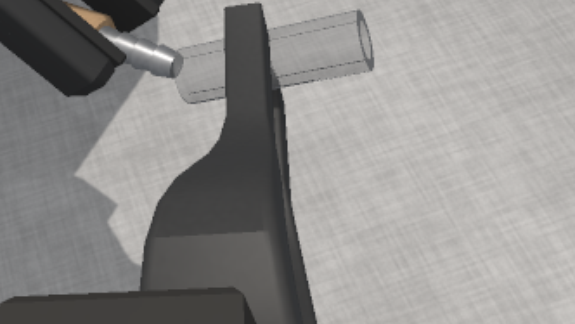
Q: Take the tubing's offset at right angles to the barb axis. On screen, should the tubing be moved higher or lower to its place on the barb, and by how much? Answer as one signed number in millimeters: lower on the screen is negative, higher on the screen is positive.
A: +1.1 mm
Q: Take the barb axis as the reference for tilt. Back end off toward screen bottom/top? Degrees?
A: Toward screen top, 28°
